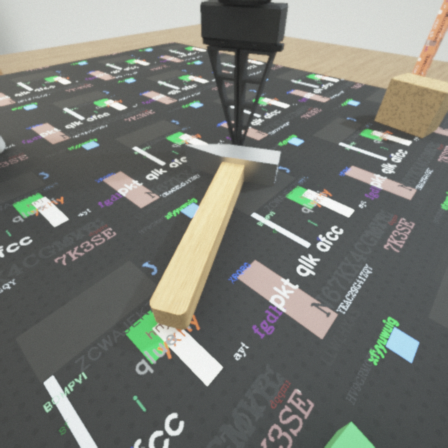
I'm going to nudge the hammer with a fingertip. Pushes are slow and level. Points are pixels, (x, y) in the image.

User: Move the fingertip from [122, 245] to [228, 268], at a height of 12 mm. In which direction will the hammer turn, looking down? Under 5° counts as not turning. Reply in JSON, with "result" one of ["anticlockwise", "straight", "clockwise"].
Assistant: {"result": "anticlockwise"}
